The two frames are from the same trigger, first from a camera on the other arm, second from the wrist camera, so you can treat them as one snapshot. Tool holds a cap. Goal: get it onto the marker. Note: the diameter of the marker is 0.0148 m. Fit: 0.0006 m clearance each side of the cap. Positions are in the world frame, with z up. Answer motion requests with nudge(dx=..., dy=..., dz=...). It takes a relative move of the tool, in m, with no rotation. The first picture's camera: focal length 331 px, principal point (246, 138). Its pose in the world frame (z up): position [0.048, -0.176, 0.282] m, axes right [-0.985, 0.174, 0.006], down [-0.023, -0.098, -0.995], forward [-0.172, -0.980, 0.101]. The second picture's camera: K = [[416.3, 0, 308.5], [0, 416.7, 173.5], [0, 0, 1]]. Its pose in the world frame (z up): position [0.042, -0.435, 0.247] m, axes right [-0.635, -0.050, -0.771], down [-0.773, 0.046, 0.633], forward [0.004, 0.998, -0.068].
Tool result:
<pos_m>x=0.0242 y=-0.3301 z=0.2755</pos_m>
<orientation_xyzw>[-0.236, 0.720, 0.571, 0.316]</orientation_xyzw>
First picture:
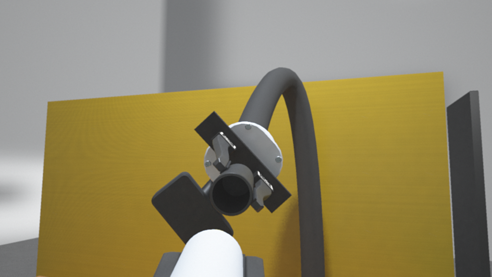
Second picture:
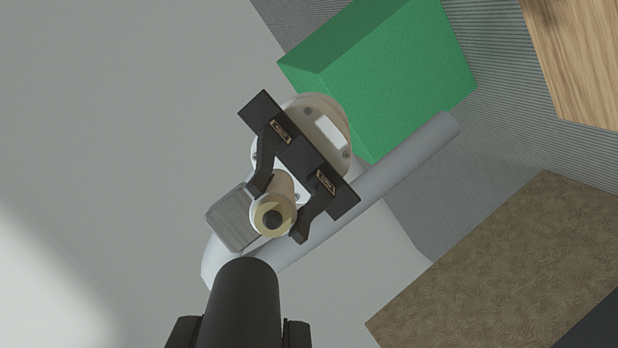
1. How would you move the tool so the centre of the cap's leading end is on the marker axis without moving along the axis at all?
nudge(dx=0.0040, dy=-0.0020, dz=-0.0117)

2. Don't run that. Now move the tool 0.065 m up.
nudge(dx=0.0000, dy=0.0000, dz=0.0650)
